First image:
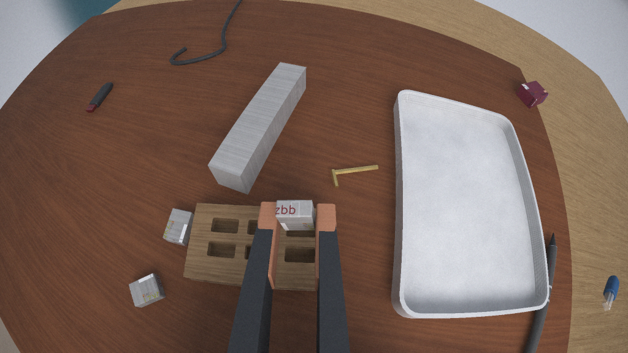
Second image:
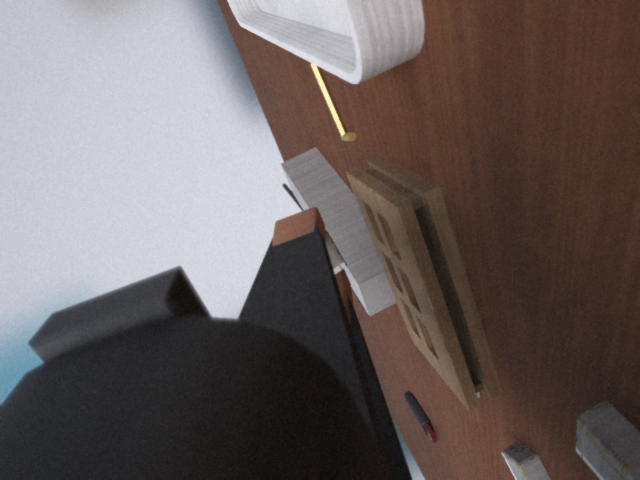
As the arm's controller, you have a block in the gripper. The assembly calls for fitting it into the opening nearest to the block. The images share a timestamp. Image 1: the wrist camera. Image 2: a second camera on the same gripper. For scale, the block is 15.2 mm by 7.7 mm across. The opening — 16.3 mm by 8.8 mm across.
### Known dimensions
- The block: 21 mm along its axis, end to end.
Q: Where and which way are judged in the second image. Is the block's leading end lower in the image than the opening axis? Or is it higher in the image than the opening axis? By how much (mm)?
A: 1.0 mm lower

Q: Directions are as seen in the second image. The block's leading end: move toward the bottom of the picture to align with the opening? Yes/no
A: no

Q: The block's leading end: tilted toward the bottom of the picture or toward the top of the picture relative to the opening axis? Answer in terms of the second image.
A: up

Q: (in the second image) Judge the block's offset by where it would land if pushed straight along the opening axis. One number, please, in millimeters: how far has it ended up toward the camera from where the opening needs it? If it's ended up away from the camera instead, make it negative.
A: +1.9 mm

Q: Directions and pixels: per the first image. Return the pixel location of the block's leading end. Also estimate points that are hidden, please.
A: (300, 223)

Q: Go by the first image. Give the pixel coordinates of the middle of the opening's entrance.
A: (301, 229)

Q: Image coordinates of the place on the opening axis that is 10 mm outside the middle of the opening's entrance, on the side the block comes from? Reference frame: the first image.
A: (300, 223)

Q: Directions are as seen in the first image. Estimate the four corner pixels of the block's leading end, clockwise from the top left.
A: (286, 217), (314, 216), (314, 229), (285, 229)

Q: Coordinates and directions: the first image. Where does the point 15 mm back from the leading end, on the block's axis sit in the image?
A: (295, 213)

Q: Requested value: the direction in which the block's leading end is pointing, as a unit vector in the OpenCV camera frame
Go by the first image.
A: [0.08, 0.47, 0.88]

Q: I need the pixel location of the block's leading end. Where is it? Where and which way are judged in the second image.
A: (334, 245)

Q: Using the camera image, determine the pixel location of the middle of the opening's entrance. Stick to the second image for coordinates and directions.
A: (373, 222)

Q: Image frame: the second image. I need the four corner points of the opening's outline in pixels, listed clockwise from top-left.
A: (361, 199), (370, 206), (385, 246), (376, 238)

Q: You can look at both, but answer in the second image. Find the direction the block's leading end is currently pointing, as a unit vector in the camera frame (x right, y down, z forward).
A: [0.83, -0.55, 0.08]

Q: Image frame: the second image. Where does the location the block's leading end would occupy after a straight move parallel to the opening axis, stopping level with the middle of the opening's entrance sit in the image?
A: (375, 224)

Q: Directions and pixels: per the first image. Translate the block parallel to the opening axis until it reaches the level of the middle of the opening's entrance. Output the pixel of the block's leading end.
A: (300, 233)
